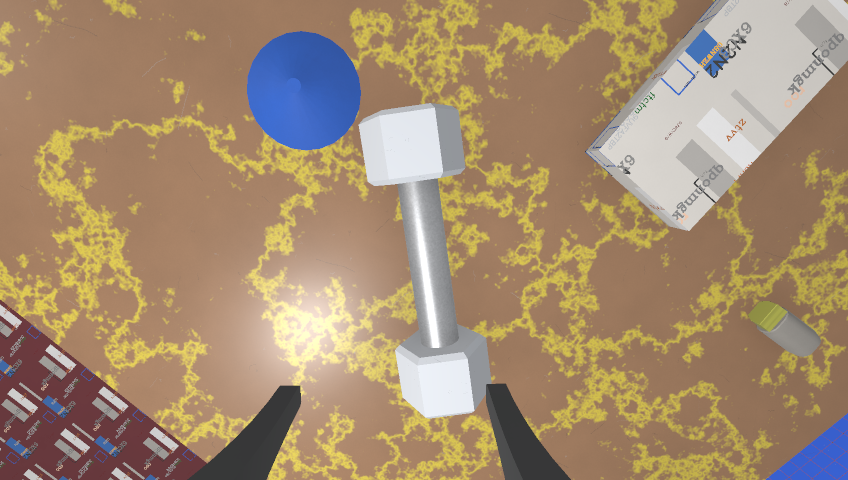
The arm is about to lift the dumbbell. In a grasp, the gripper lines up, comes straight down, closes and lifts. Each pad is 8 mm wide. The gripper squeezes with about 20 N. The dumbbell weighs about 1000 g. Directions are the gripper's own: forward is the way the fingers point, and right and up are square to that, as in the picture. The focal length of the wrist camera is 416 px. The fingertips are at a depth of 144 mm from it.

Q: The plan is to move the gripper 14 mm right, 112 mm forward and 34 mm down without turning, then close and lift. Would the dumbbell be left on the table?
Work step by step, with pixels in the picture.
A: Open fingertips: [377, 348] and [479, 347]
Their height above the table: 27 mm
Way in: a finger hits the dumbbell at [481, 356].
Answer: Yes
